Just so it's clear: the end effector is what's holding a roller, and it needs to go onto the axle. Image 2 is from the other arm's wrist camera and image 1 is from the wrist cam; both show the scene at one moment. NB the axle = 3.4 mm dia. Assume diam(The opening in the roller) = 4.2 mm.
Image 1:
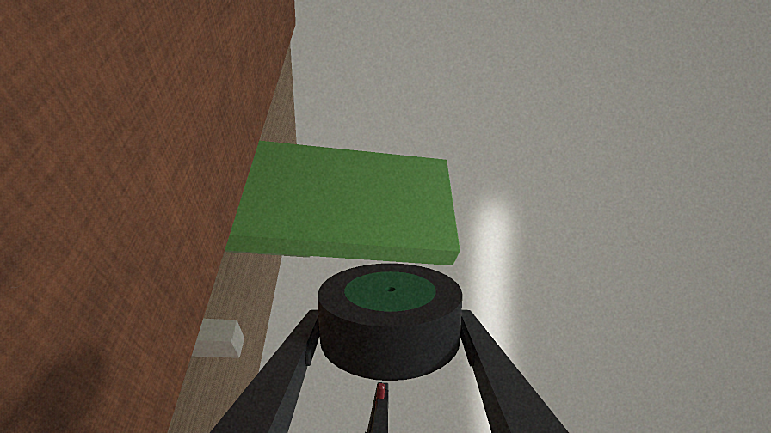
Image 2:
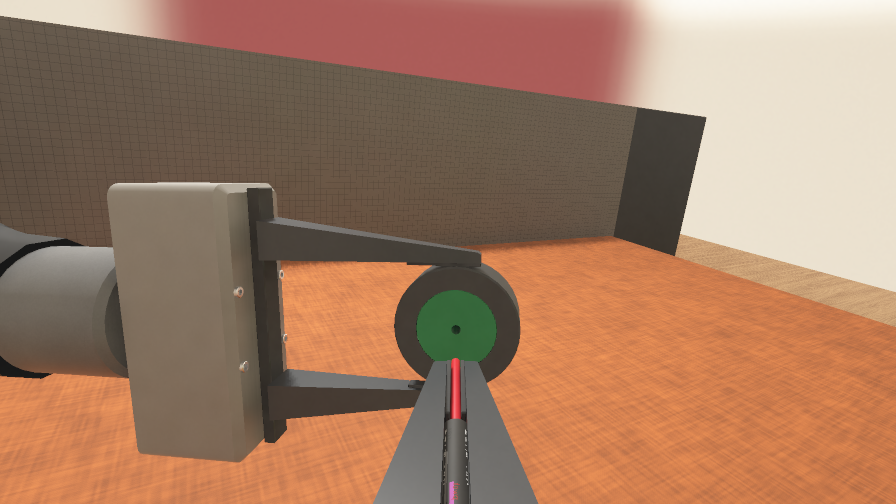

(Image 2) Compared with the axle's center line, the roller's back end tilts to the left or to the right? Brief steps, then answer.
Leading end at x=456, y=329
20 mm back along its center line: x=461, y=316
If it were straight, that would be at x=455, y=312
The difference has a component of 5.1 px to the right
At about 2.07 px/mm, that's 5.1 / 2.07 = 2.5 mm
Its back end leans asin(2.5 / 20) = 7° that way, so its leading end points to the left
Answer: right

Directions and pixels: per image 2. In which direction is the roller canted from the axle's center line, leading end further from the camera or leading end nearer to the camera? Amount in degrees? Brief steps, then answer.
Leading end at x=456, y=329
20 mm back along its center line: x=461, y=316
If it were straight, that would be at x=455, y=312
The difference has a component of 3.3 px further from the camera
At about 1.93 px/mm, that's 3.3 / 1.93 = 1.7 mm
Its back end leans asin(1.7 / 20) = 5° that way, so its leading end points nearer to the camera
Answer: nearer, 5°

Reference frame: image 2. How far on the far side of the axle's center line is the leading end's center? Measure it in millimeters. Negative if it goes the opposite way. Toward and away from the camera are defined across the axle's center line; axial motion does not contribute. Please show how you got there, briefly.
Image 2: leading end at x=456, y=329, axle at x=455, y=361
Image 1: leading end at x=390, y=336, axle at x=381, y=384
Let g be the gap along the axis, d the offset away from image 2's camera, and s the offset to the right in image 2
s ≈ 0.1 mm
In image 2 it looks 13.5 mm out along the axis: 0.47 g - 0.88 d = 13.5
In image 1 it looks 18.3 mm out along the axis: 0.71 g - 0.04 d + 0.71 s = 18.3
Solving: g = 25.6 mm, d = -1.7 mm
Answer: -1.7

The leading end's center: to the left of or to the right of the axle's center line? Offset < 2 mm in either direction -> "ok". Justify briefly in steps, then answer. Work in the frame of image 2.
Leading end at x=456, y=329, axle at x=455, y=361
Gap along the axis ≈ 25.8 mm
Pushed straight on, it lands at x=456, y=357
Its miss has a component of 0.4 px to the right
Scale that way ≈ 2.6 px/mm
Offset = 0.4 / 2.6 = 0.2 mm
Answer: ok
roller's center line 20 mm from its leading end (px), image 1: x=390, y=291
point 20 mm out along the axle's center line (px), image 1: x=385, y=347
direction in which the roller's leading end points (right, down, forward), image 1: [0.00, 0.97, 0.25]
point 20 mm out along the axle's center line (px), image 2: x=455, y=338
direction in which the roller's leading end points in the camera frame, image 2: [-0.12, 0.16, -0.98]
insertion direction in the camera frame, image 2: [0.00, 0.25, -0.97]
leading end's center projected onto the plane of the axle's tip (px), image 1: x=384, y=384
